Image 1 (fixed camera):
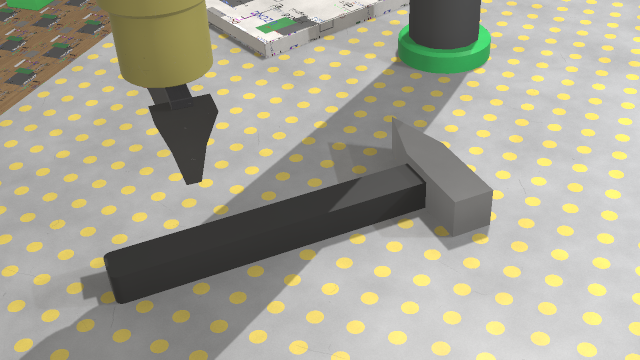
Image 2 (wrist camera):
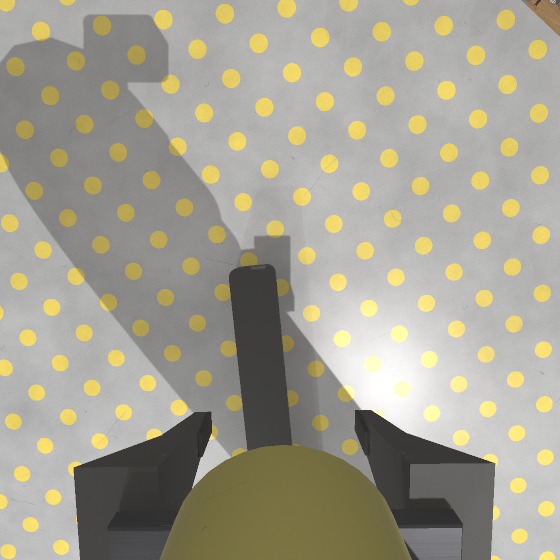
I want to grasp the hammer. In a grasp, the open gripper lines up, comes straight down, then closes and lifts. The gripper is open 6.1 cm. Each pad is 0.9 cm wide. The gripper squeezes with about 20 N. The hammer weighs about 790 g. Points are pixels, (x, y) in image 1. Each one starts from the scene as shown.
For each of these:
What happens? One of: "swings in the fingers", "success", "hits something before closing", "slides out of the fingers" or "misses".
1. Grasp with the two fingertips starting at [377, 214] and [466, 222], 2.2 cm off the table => misses
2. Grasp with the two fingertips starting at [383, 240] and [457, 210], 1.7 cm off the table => hits something before closing
